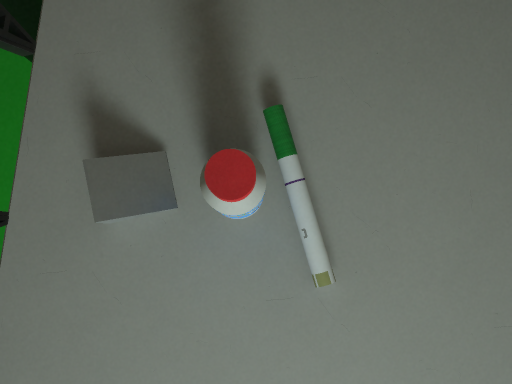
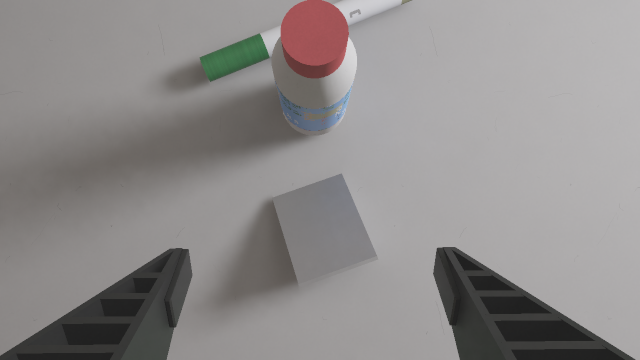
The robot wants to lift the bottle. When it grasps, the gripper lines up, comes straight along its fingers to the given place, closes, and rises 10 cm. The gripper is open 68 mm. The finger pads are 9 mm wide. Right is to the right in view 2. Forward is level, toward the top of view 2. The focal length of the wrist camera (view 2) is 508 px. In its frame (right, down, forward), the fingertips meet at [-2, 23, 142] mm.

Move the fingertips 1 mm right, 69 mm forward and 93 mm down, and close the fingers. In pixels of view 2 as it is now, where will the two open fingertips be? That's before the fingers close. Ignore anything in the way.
[244, 103] and [387, 103]

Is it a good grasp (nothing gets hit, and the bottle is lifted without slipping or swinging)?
No.

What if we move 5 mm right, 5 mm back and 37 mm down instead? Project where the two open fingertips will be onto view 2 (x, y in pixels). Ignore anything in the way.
[230, 269] and [424, 268]

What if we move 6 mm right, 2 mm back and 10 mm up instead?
[204, 272] and [465, 270]

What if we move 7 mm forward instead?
[191, 237] and [433, 236]

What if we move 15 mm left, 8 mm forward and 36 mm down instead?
[174, 233] and [367, 232]
